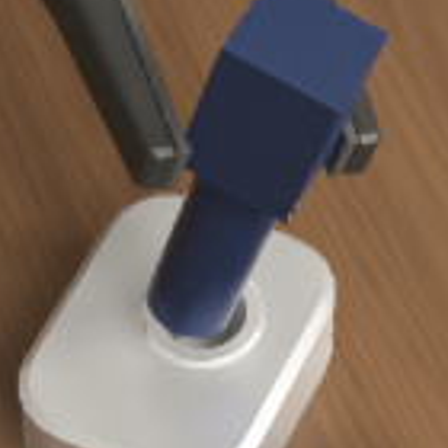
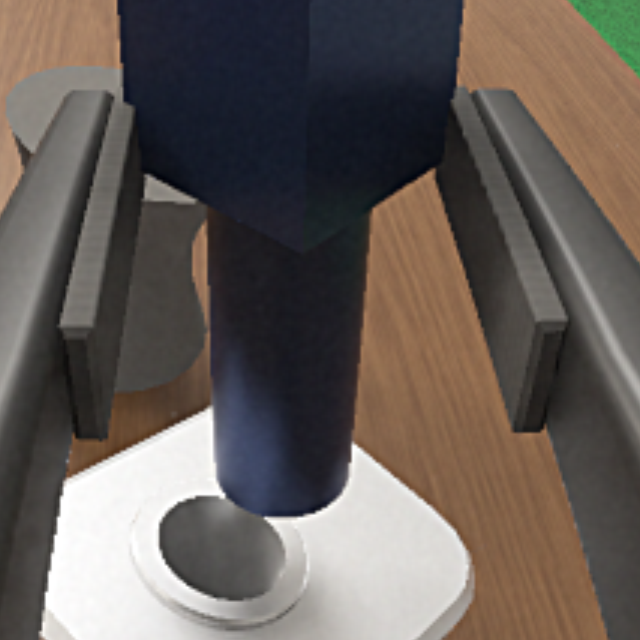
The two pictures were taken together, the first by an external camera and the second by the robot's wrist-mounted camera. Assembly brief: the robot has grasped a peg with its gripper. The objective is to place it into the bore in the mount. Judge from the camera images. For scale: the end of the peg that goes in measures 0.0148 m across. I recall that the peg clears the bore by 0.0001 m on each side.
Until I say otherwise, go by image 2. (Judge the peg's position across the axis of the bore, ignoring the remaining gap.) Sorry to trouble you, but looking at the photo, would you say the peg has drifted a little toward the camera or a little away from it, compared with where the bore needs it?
away
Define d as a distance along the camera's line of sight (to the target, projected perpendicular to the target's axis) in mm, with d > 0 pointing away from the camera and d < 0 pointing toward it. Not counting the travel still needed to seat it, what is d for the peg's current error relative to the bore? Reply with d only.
5.1
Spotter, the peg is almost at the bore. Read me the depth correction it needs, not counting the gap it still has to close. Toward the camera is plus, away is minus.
+5.1 mm
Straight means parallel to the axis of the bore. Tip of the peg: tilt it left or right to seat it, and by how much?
Left by 16°
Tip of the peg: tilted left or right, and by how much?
Right by 16°
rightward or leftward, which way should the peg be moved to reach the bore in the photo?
leftward
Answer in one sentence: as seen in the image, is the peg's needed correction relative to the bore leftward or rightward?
Its needed correction is leftward.
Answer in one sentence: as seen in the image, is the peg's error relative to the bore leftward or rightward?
Its error is rightward.
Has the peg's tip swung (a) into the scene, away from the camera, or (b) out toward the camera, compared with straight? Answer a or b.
a
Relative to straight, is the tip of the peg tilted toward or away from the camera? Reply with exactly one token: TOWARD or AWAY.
AWAY
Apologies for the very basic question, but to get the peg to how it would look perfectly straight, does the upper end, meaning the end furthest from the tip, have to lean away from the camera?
Yes
